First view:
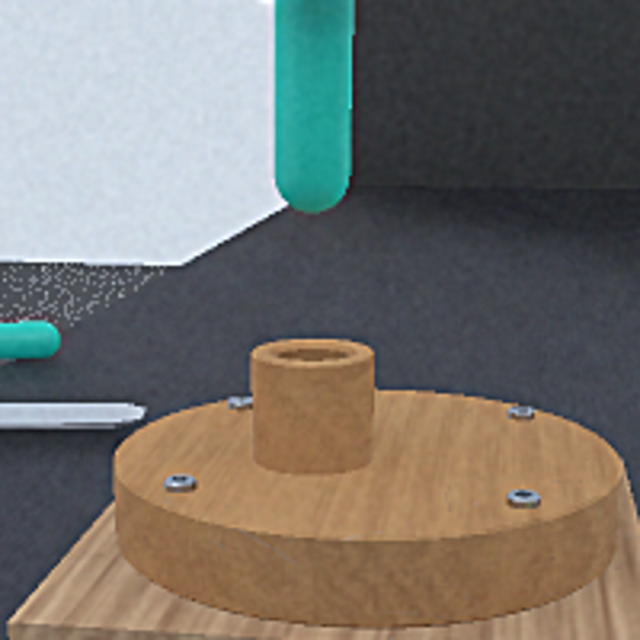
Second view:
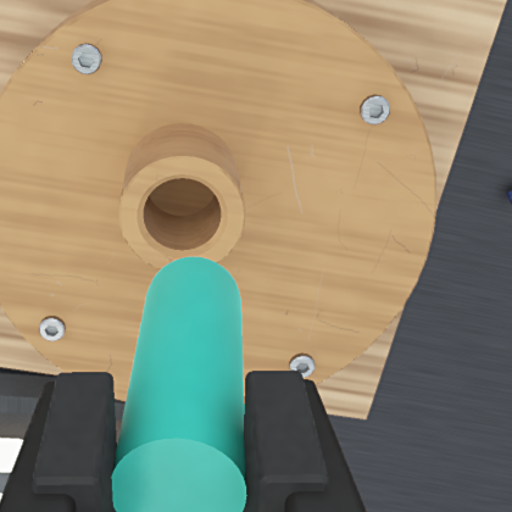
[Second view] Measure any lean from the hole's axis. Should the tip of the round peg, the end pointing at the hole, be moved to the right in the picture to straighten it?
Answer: No
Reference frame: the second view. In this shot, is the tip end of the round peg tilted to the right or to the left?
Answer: It's tilted to the right.
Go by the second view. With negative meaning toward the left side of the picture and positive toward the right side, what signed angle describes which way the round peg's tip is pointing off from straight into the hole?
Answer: +3.5°
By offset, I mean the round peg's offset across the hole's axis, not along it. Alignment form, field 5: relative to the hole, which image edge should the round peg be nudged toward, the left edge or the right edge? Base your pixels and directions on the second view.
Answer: Left edge
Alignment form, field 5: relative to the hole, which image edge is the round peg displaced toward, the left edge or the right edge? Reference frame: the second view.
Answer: Right edge
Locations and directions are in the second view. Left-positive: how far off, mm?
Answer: -1.9 mm
